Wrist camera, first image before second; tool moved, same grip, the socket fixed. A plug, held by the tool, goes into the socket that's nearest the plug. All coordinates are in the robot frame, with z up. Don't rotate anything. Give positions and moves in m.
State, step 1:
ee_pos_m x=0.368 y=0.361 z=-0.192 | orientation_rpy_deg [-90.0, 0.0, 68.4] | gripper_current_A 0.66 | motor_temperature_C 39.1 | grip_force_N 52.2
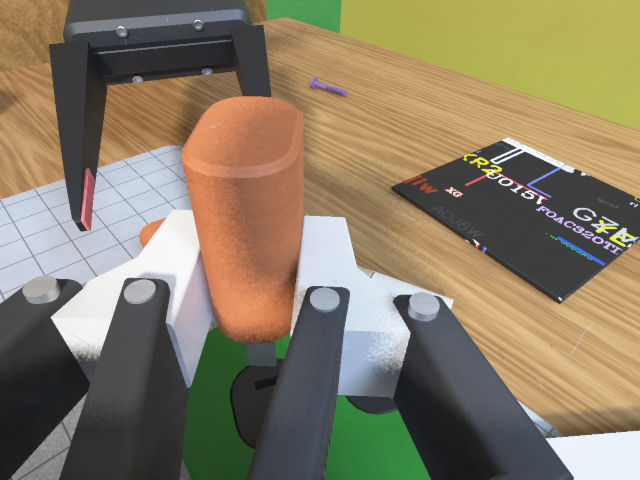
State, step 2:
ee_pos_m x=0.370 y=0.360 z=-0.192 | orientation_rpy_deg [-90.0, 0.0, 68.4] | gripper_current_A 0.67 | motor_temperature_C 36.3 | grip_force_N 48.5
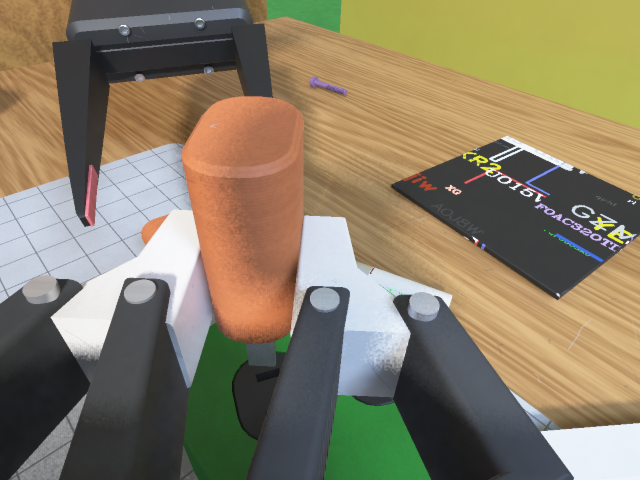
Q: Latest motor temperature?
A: 36.3 C
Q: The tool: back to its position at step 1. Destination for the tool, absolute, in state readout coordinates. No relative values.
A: x=0.368 y=0.361 z=-0.192
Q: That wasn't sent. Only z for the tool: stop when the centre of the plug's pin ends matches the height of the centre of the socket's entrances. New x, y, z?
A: x=0.370 y=0.360 z=-0.221
